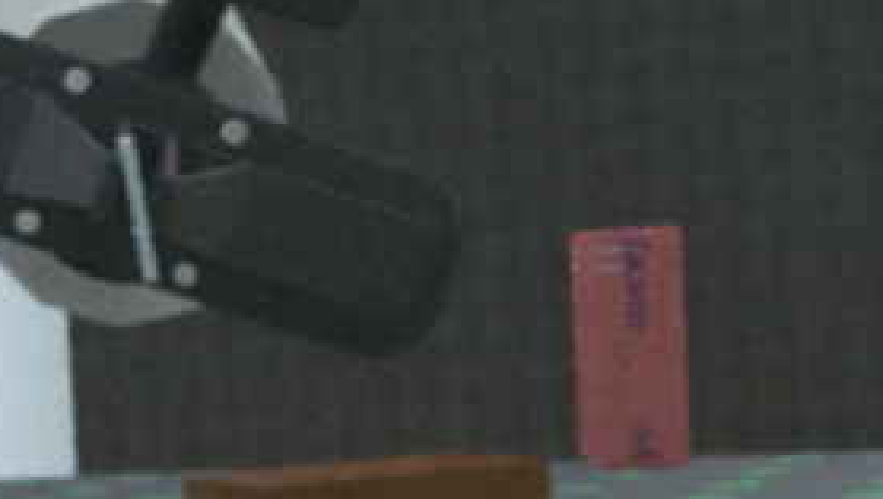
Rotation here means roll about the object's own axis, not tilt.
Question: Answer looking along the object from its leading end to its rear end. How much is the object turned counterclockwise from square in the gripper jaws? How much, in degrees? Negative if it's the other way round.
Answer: 29
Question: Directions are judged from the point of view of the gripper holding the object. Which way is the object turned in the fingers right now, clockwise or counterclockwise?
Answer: clockwise
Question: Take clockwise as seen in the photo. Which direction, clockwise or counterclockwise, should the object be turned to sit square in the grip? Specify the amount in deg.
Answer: 29° clockwise
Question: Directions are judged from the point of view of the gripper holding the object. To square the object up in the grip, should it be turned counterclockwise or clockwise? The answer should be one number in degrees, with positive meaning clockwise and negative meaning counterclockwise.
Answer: -29
